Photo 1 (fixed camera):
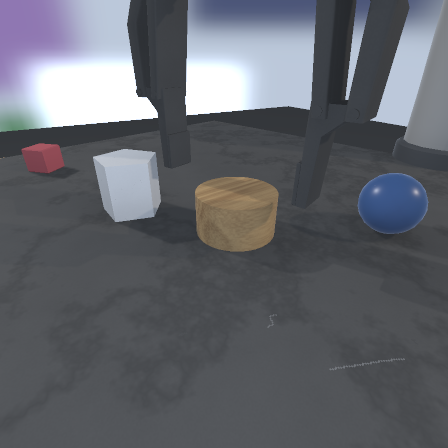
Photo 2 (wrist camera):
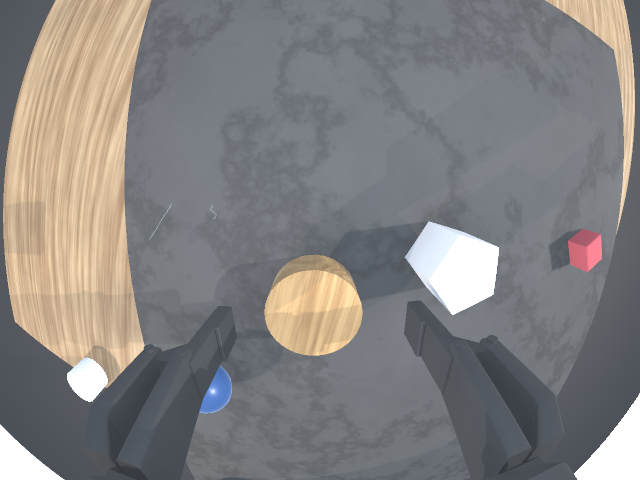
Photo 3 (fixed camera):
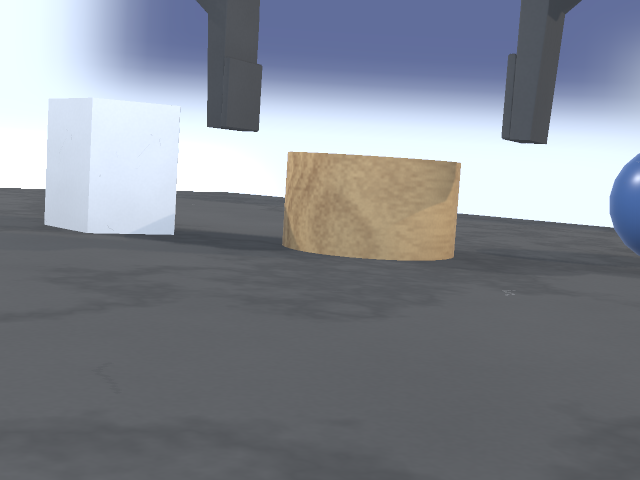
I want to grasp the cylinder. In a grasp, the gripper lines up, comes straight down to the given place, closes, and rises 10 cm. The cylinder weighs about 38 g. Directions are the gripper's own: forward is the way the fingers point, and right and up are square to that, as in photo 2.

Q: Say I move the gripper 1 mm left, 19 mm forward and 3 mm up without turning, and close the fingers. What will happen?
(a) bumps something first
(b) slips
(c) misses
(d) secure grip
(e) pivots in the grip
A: d

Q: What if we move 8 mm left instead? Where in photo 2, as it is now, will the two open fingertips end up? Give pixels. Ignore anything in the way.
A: (220, 321) and (391, 319)

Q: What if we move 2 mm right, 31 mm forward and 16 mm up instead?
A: (248, 275) and (396, 271)

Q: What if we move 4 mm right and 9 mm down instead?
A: (244, 336) and (411, 330)

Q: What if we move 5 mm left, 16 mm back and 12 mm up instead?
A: (211, 316) and (407, 312)

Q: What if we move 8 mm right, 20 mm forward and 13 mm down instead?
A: (258, 325) and (406, 319)

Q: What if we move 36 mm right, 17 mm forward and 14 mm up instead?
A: (301, 286) and (454, 278)
